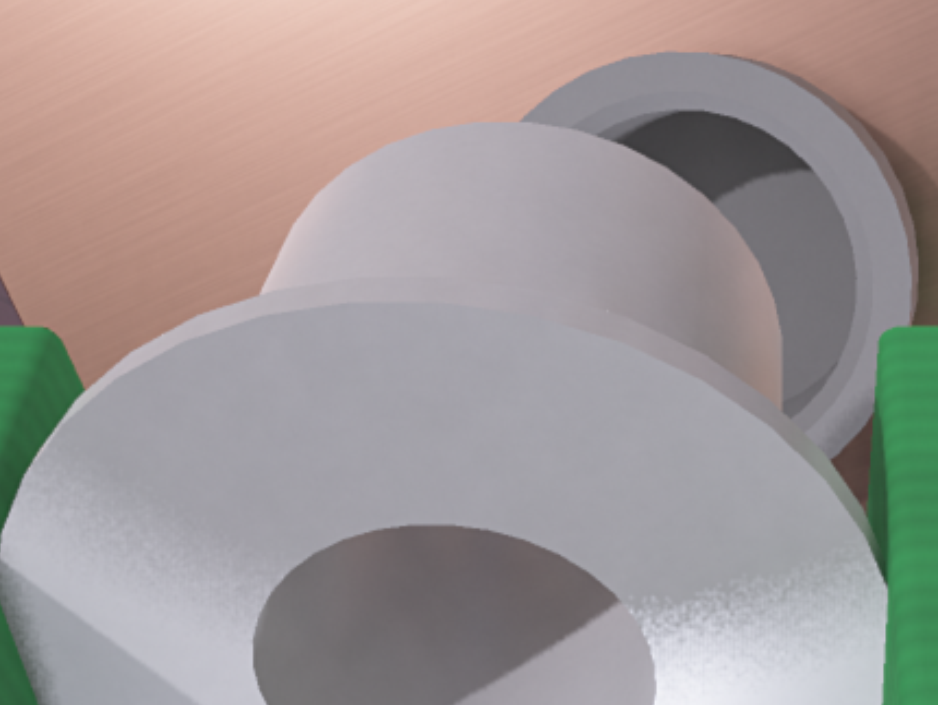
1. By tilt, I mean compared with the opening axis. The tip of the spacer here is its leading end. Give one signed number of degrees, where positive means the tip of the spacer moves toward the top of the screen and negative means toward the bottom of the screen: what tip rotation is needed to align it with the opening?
-24

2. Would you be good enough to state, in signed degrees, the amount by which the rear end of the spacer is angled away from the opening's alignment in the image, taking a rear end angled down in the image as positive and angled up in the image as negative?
+24°

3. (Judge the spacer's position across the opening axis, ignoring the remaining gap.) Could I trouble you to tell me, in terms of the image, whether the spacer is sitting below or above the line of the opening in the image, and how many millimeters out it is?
Above, 1.9 mm

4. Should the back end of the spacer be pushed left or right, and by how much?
Left, 7°

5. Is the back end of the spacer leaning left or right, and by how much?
Right, 7°

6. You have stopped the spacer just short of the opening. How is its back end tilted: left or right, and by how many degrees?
Right, 7°
